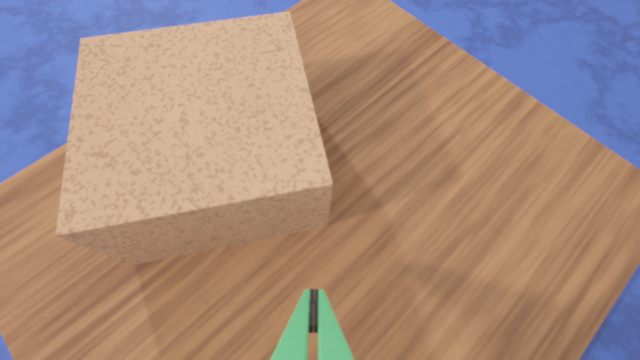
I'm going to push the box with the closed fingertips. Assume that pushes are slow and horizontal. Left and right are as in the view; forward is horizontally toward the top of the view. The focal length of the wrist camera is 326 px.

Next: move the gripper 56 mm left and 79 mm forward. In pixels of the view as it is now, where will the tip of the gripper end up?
[216, 145]

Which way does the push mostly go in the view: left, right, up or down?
up

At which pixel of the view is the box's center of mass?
[212, 138]

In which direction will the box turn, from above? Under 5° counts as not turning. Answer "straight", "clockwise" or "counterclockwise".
straight
